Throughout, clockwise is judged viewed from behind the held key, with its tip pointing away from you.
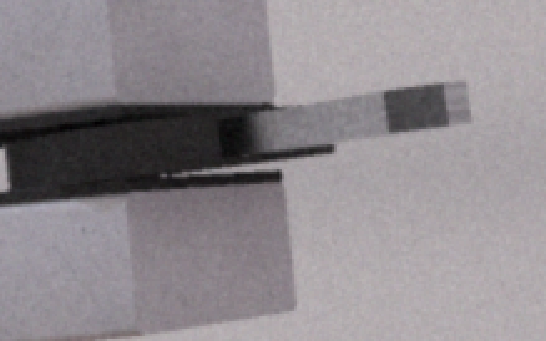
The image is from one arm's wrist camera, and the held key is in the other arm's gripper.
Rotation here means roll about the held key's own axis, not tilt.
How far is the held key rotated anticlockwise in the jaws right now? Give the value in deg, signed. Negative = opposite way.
-2
